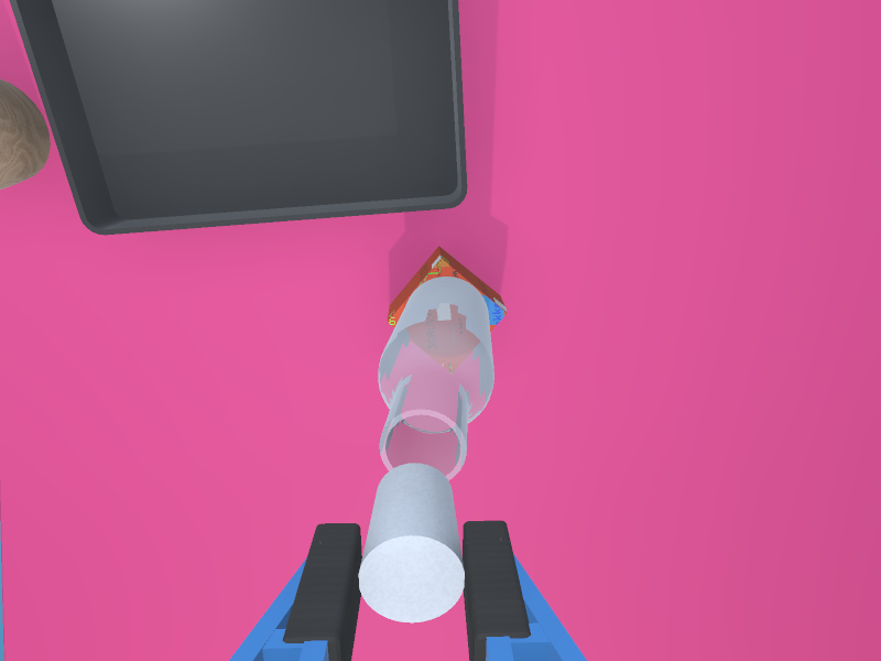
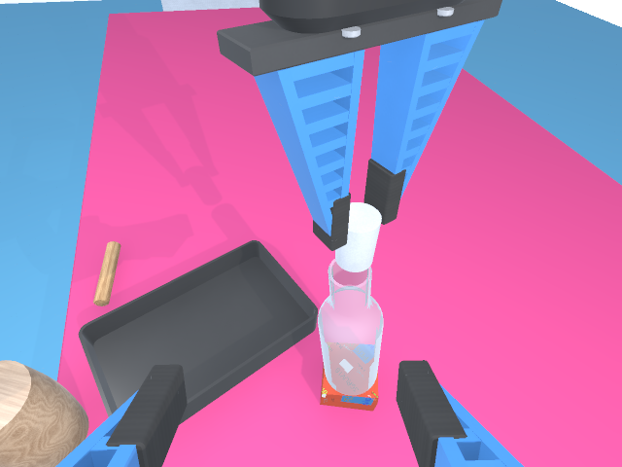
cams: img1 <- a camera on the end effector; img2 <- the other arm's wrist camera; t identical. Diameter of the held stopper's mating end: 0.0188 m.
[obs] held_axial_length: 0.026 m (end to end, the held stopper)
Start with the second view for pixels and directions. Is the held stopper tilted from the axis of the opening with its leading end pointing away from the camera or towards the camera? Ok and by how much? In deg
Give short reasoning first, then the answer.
If it were straight, the held stopper would be seen about 39° from end-on
It's seen about 42° from end-on
Its tail end leans 42 - 39 = 3° away from the camera, so its leading end points towards the camera
So: 3° towards
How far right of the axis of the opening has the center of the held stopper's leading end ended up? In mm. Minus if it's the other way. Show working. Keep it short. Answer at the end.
Leading end at (353, 258), opening at (349, 270)
Gap along the axis ≈ 14.8 mm
Pushed straight in, it lands at (353, 276)
Its miss has a component of 3.9 px right
Scale that way ≈ 1.96 px/mm
Offset = 3.9 / 1.96 = 2.0 mm
So: 2.0
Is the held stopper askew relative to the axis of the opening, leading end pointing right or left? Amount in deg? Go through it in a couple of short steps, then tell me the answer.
Leading end at (353, 258)
20 mm back along its center line: (357, 227)
If it were straight, that would be at (354, 229)
The difference has a component of 3.1 px right
At about 2.29 px/mm, that's 3.1 / 2.29 = 1.4 mm
Its tail end leans asin(1.4 / 20) = 4° that way, so its leading end points left
So: 4° left
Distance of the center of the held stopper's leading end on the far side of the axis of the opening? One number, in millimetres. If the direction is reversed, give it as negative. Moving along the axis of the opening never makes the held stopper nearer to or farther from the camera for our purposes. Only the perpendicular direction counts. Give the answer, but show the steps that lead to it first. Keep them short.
The second view: leading end at (353, 258), opening at (349, 270)
The first view: leading end at (414, 496), opening at (422, 449)
Let g be the gap along the axis, d the offset away from the second view's camera, and s the offset to the right in the second view
s ≈ 2.0 mm
In the second view it looks 6.1 mm out along the axis: 0.6 g + 0.8 d - 0.01 s = 6.1
In the first view it looks 10.9 mm out along the axis: 0.5 g - 0.76 d + 0.41 s = 10.9
Solving: g = 14.9 mm, d = -3.5 mm
So: -3.5
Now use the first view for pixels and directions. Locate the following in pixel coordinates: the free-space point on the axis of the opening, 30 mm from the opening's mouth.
(409, 524)
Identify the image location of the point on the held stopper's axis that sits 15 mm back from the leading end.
(413, 539)
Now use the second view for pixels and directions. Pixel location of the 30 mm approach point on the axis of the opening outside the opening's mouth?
(349, 230)
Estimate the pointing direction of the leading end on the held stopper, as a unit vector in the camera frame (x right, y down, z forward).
[0.01, 0.72, 0.70]
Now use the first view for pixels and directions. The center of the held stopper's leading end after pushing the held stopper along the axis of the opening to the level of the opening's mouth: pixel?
(420, 462)
